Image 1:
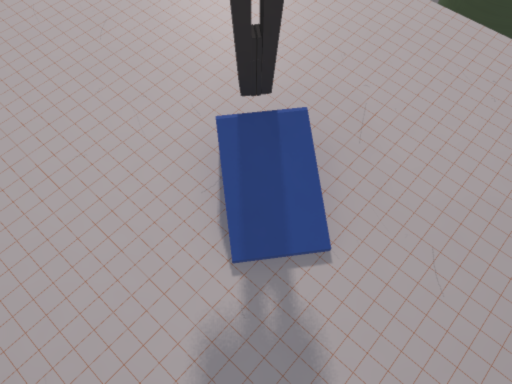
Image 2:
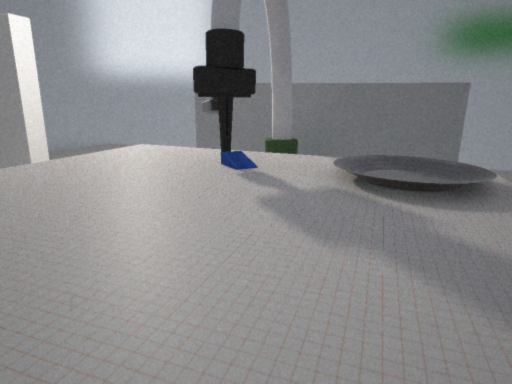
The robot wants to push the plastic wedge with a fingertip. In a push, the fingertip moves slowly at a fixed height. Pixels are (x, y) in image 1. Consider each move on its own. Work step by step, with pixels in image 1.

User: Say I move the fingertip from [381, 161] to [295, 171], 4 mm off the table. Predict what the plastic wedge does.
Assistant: Center of mass: [268, 170]
The line of the push goes through the center of mass.
That leaves almost no lever to turn it.
Answer: It slides along with almost no turn.

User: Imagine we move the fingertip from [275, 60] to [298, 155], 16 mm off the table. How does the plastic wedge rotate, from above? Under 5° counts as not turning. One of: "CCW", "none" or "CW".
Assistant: Center of mass: [268, 170]
Looking along the push, its line passes 14 mm left of the center of mass.
Pushing on the left turns it clockwise.
Answer: CW

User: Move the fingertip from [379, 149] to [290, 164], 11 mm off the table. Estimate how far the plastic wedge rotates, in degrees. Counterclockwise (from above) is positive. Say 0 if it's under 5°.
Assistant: Center of mass: [268, 170]
The line of the push goes through the center of mass.
That leaves almost no lever to turn it.
Answer: 0
